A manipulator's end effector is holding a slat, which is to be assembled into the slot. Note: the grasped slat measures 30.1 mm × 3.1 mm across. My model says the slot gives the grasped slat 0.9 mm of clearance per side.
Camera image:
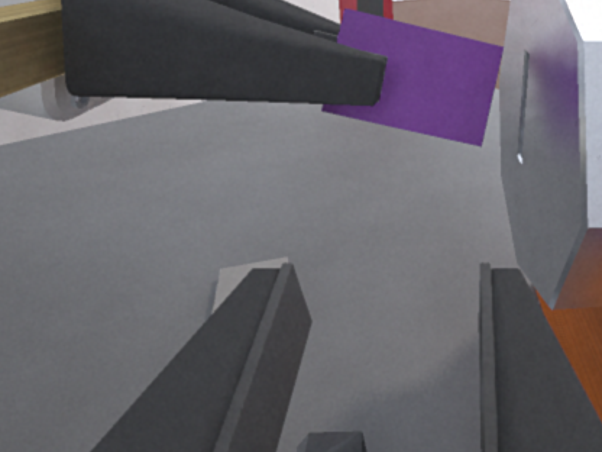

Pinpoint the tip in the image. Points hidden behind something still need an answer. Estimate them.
(492,97)
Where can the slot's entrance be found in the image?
(523,107)
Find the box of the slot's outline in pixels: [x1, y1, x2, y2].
[517, 51, 529, 161]
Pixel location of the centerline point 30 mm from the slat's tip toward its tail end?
(392,73)
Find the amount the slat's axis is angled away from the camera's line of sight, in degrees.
82°
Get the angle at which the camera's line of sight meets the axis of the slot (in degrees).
77°
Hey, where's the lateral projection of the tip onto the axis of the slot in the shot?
(495,108)
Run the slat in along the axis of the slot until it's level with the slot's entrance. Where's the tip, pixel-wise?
(518,96)
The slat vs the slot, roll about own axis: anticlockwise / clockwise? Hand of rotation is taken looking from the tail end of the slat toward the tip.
anticlockwise
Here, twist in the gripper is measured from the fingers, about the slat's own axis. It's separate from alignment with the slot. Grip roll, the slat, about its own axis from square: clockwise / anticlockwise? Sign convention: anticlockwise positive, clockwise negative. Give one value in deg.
22
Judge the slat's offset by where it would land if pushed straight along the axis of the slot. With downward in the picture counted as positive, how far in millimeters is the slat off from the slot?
-3.3 mm
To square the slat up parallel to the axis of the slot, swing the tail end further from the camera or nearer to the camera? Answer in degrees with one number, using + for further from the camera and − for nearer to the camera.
-1
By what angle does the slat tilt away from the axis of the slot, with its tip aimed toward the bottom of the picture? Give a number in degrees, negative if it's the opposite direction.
14
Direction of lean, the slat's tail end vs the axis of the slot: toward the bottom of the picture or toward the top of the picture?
up
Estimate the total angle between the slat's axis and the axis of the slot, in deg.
14°
